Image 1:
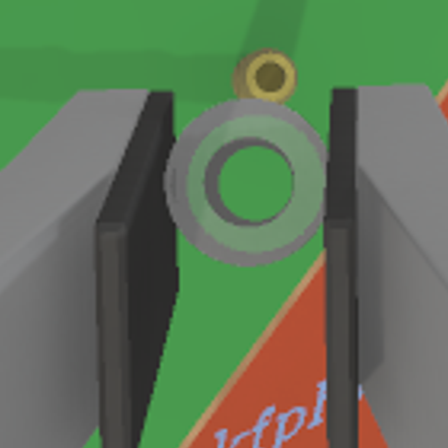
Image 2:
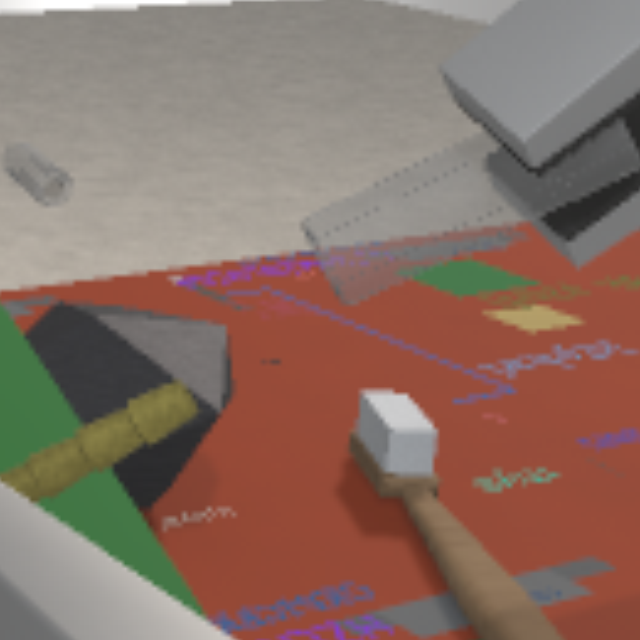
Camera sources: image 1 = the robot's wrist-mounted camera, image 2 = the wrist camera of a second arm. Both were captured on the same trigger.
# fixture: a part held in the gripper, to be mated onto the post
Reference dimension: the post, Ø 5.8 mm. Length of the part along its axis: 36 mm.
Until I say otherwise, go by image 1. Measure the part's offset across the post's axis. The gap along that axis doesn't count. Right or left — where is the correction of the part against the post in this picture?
Right
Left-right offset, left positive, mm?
2.0 mm
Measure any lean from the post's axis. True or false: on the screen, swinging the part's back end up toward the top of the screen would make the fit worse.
True
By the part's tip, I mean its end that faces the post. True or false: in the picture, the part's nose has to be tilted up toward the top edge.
True
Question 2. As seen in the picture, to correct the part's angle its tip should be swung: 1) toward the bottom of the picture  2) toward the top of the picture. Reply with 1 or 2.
2
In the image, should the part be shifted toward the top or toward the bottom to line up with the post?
Toward the top
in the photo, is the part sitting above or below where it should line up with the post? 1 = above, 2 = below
2
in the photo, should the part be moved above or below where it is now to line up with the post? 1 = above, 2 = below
1
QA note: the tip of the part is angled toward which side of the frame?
Right
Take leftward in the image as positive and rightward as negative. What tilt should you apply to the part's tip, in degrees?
3°
